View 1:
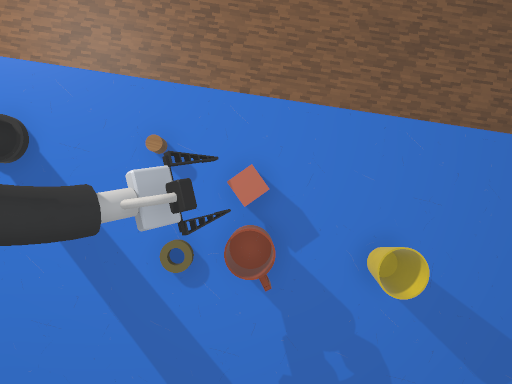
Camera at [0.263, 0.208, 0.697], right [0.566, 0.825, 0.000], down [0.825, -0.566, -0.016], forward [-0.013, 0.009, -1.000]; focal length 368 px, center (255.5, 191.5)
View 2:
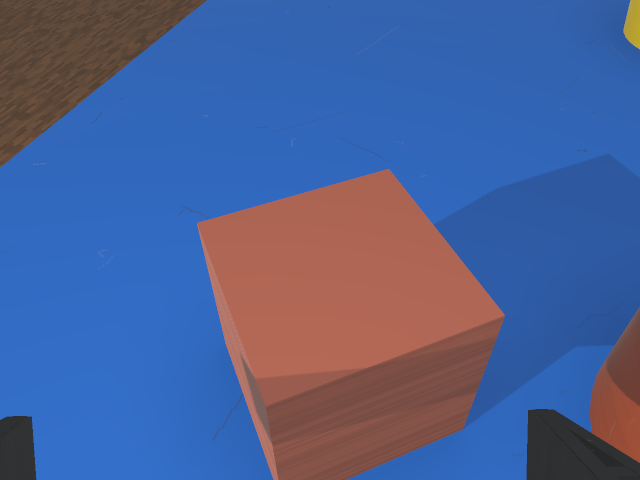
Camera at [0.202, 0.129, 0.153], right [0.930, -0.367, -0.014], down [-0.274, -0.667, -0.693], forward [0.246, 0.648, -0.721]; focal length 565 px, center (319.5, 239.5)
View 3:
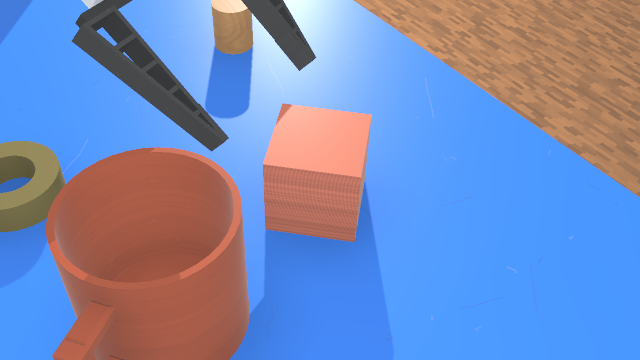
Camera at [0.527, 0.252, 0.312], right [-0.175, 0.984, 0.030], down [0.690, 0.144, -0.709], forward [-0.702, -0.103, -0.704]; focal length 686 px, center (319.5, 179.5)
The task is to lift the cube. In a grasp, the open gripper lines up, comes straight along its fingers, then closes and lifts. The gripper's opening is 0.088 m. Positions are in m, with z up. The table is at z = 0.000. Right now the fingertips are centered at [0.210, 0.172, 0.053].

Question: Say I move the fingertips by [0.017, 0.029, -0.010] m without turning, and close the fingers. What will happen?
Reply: It's held firmly, and lifts cleanly.

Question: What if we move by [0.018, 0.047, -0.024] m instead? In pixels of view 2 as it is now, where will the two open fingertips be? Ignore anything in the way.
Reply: [131, 312] and [456, 307]

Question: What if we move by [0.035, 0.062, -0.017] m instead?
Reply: [176, 241] and [483, 237]

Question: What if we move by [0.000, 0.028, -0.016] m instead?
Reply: [56, 375] and [436, 370]
